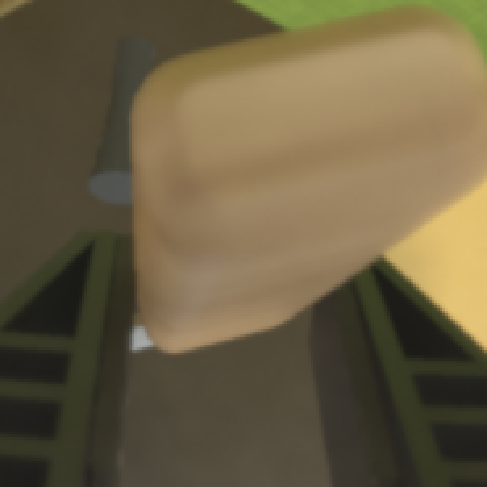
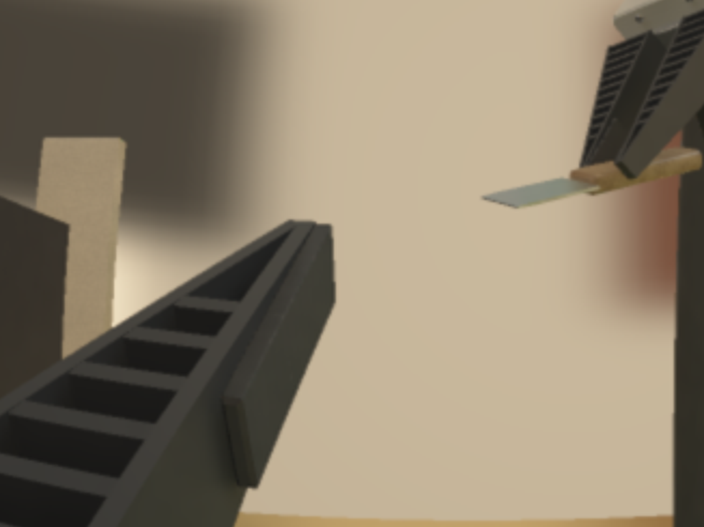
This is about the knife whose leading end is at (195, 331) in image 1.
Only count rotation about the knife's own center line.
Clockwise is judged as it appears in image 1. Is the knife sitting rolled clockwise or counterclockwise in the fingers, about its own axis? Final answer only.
Counterclockwise

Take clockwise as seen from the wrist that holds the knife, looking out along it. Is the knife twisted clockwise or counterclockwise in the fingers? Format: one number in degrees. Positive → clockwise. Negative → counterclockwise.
-18.8

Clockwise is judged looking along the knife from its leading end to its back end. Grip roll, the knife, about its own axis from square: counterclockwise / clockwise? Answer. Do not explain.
Clockwise

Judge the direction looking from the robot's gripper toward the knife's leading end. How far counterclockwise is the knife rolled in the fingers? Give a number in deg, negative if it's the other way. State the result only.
18.8
